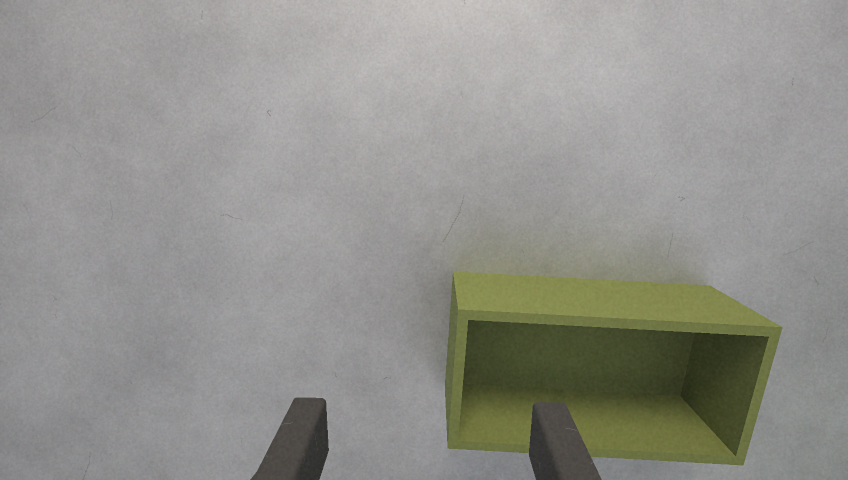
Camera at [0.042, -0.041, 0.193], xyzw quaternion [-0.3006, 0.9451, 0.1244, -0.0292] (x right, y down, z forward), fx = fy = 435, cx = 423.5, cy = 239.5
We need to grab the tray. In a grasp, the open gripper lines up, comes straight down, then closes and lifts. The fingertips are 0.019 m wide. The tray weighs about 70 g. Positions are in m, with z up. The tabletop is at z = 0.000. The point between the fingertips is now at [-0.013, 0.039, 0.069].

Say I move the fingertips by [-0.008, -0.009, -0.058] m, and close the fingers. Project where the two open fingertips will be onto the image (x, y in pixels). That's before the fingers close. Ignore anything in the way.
[382, 335] and [528, 338]

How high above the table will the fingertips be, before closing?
0.011 m

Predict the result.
It's held firmly, and lifts cleanly.

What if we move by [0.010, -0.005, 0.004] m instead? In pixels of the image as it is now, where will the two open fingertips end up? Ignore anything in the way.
[306, 407] and [517, 412]

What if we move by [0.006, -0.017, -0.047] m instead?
[363, 317] and [521, 320]

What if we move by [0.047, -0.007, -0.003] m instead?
[217, 331] and [426, 334]

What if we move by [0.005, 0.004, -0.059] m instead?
[344, 342] and [489, 344]

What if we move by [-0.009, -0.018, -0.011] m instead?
[385, 382] and [577, 386]

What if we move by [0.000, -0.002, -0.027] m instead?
[346, 377] and [518, 380]

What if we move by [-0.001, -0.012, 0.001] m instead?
[349, 402] and [557, 406]
